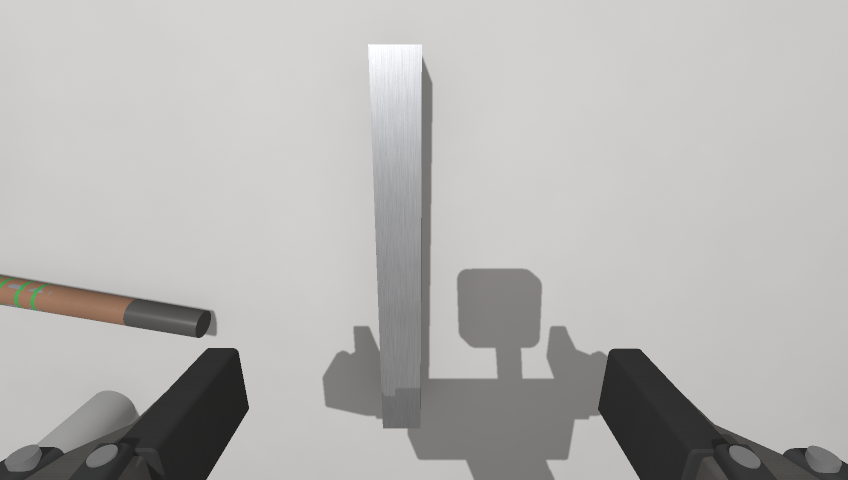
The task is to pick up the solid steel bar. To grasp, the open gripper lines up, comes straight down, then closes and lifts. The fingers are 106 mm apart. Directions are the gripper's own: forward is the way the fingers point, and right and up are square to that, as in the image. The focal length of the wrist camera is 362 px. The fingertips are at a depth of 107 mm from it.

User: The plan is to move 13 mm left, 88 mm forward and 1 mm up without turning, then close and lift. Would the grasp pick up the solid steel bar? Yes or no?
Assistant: Yes
